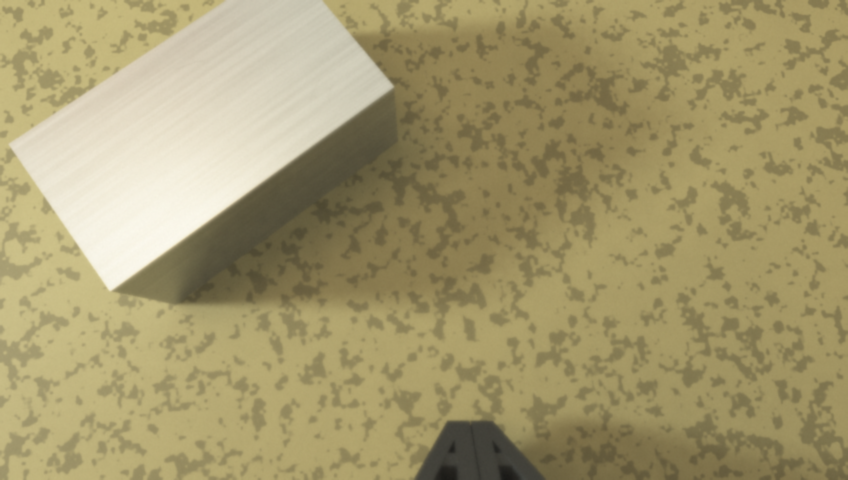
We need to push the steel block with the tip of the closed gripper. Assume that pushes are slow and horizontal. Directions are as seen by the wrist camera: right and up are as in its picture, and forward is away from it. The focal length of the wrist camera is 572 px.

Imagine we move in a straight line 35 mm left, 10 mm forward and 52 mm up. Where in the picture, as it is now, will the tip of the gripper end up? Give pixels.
(284, 167)

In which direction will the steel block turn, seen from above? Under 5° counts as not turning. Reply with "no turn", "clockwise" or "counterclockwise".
counterclockwise
